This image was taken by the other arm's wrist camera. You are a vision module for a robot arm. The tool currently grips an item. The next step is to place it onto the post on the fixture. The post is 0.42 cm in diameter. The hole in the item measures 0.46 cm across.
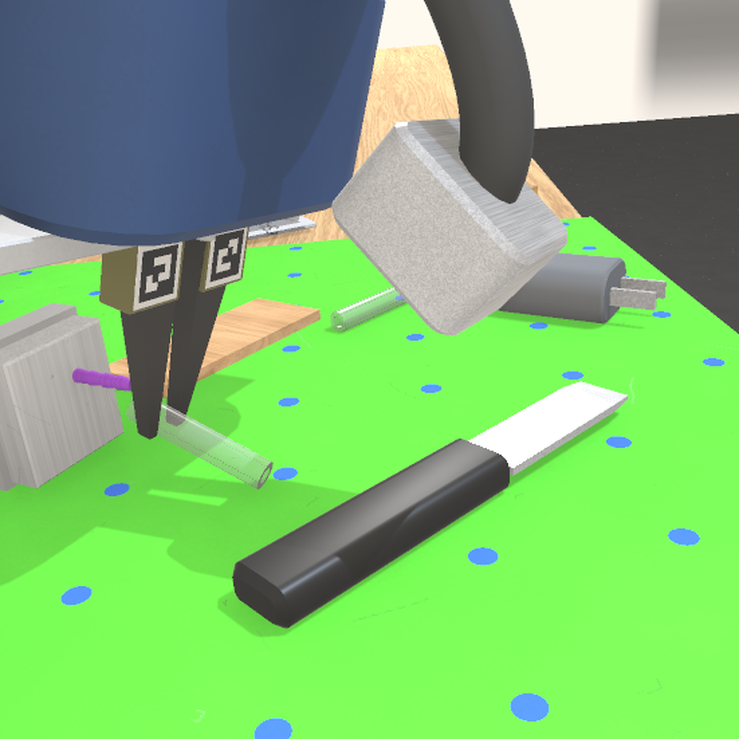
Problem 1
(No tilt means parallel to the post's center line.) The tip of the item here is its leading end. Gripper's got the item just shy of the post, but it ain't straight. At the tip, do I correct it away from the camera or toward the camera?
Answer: Away
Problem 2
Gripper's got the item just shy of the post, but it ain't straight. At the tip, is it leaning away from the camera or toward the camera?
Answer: Toward
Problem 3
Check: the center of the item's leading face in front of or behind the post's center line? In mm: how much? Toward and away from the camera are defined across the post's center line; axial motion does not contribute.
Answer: 0.7 mm behind
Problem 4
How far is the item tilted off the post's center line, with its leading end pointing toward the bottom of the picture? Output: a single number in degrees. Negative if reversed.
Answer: -17
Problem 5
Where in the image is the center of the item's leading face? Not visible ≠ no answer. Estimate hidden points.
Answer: [135, 405]
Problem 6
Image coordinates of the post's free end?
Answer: [132, 385]
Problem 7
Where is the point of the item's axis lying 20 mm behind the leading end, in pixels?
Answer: [199, 439]
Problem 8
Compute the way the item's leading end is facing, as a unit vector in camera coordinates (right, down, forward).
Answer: [-0.88, -0.45, 0.16]
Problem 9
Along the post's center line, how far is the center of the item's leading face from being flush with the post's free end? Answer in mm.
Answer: 1.6 mm
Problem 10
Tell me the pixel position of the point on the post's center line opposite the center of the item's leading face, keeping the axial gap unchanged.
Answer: [137, 385]
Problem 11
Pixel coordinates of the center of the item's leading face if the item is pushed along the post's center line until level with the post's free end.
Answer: [130, 404]
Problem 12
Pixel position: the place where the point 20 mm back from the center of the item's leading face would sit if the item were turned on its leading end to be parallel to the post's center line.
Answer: [195, 416]
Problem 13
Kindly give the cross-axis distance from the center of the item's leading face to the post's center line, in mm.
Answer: 5.2
